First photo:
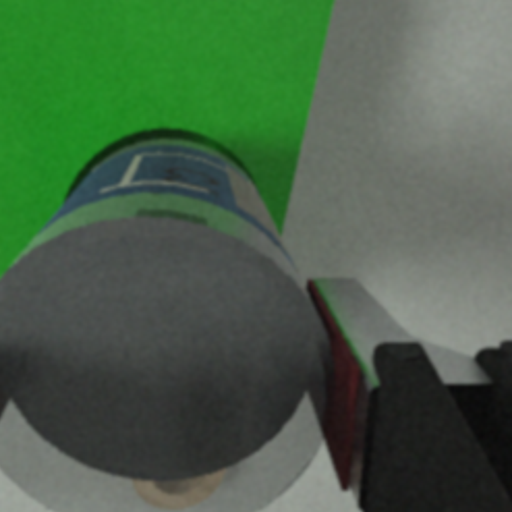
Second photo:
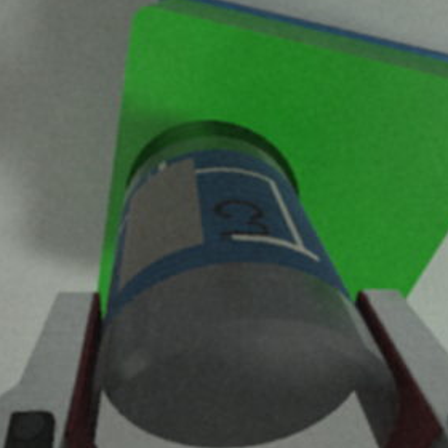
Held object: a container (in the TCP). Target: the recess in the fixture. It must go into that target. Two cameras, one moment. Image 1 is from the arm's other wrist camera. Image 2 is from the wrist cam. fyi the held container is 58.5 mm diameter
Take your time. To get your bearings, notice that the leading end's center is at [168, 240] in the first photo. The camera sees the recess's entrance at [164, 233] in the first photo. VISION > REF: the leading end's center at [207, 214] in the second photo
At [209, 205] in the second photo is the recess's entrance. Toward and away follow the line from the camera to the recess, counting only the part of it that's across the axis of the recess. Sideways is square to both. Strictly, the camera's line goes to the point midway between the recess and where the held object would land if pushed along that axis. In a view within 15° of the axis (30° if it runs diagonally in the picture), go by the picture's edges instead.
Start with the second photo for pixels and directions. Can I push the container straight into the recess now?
Not yet. Tilt the container's tail end 11° left, pivoting on its leading end. Then slide it straight in.
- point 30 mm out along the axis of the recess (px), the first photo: [182, 268]
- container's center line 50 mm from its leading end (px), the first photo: [158, 312]
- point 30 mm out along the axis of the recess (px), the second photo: [198, 251]
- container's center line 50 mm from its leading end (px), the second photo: [223, 316]
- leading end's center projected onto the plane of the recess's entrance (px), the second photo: [210, 205]
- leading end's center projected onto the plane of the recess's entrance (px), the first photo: [164, 233]
